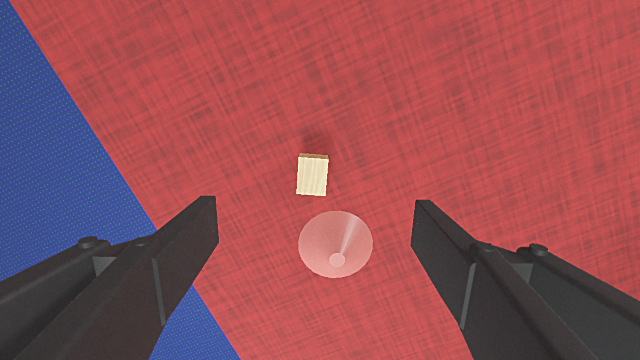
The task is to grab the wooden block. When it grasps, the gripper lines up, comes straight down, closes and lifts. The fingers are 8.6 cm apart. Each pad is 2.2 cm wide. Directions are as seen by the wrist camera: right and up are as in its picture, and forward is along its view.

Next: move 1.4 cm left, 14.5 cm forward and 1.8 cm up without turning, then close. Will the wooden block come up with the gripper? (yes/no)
yes

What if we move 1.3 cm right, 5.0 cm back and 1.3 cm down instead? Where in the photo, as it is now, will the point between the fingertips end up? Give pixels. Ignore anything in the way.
(358, 292)

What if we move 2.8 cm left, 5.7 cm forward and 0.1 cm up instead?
(271, 207)

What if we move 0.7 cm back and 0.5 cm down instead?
(315, 235)

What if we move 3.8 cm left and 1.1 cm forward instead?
(235, 218)

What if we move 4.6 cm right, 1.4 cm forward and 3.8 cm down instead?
(409, 296)

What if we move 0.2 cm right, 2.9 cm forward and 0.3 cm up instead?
(319, 208)

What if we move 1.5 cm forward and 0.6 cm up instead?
(315, 204)

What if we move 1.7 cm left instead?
(276, 221)
